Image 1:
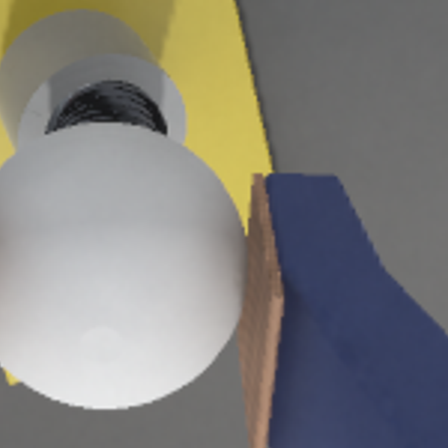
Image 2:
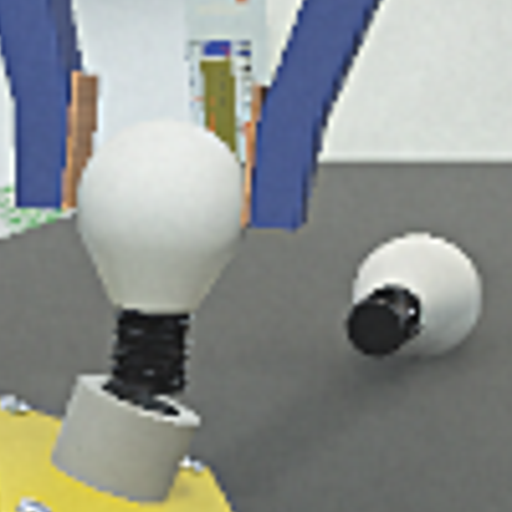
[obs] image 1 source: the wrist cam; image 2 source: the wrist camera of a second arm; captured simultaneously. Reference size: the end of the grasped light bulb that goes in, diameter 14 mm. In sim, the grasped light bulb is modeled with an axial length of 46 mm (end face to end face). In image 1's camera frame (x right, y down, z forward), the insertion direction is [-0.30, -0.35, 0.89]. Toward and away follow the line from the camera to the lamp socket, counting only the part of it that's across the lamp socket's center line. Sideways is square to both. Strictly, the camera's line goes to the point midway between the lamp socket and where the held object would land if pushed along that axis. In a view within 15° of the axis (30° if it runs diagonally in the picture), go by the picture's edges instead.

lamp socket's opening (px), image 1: (103, 134)
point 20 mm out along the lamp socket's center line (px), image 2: (181, 290)
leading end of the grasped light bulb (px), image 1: (111, 131)
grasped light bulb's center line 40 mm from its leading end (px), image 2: (167, 153)
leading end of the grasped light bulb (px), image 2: (146, 388)
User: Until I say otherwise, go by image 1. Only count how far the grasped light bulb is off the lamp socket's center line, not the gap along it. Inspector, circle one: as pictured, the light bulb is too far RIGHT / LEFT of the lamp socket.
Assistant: Right
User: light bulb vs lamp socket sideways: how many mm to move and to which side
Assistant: 1.0 mm, left
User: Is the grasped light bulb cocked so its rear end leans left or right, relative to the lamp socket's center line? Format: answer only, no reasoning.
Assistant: left
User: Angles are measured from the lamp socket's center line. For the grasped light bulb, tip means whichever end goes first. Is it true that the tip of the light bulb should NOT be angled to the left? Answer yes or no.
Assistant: no
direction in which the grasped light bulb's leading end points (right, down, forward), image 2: [-0.07, 0.98, 0.17]
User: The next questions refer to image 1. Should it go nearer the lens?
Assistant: No
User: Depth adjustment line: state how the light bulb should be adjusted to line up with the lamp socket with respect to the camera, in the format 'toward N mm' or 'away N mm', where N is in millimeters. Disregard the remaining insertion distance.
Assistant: away 0.9 mm
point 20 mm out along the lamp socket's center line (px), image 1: (149, 213)
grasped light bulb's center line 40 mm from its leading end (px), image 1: (103, 312)
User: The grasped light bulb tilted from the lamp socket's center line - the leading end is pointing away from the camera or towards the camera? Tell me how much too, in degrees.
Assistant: away, 8 deg
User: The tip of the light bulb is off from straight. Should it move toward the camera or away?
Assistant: toward
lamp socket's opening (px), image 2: (139, 398)
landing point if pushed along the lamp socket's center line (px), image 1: (107, 125)
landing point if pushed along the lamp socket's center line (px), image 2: (142, 398)
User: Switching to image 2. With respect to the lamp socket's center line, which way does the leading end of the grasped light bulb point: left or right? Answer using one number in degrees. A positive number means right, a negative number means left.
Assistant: 16
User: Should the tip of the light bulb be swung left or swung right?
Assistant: It should be swung left.
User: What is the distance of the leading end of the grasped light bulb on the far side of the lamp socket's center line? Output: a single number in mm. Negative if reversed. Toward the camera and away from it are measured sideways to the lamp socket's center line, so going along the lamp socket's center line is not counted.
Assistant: 1.3
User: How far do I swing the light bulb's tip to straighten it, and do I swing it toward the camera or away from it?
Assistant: 2°, away from the camera
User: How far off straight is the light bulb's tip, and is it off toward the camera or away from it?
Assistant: 2°, toward the camera
